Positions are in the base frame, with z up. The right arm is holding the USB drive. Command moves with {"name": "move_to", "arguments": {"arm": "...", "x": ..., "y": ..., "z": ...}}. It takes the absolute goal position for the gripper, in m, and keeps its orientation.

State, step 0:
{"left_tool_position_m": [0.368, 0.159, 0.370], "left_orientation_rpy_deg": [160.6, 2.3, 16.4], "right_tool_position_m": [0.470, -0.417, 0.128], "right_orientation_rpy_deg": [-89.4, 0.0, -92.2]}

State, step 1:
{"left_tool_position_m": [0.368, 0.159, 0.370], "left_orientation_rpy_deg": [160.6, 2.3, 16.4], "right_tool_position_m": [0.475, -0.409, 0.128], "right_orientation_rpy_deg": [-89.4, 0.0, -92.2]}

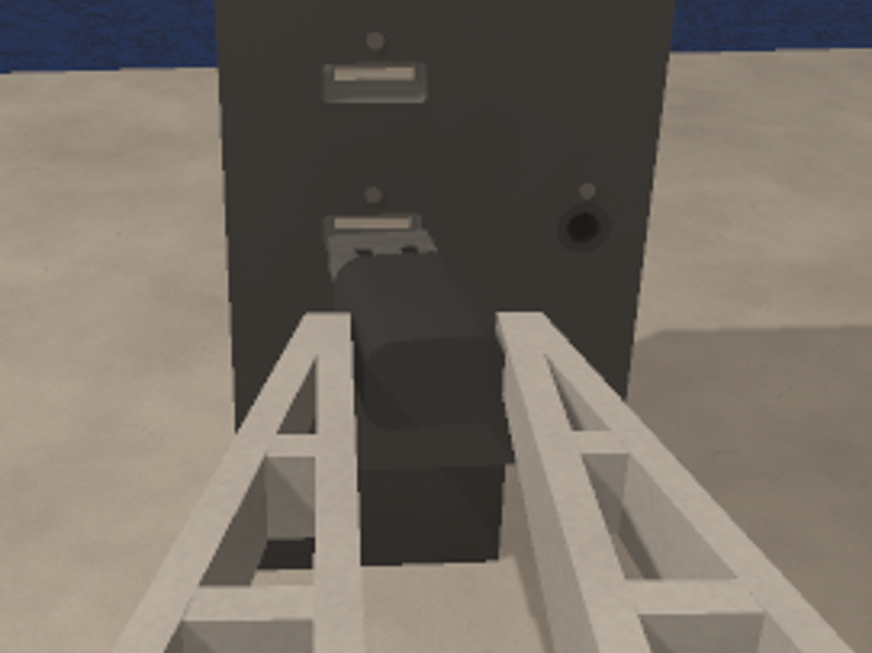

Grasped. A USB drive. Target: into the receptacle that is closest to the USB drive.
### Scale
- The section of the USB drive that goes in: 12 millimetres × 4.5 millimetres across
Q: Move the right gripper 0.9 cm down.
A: {"name": "move_to", "arguments": {"arm": "right", "x": 0.475, "y": -0.409, "z": 0.119}}
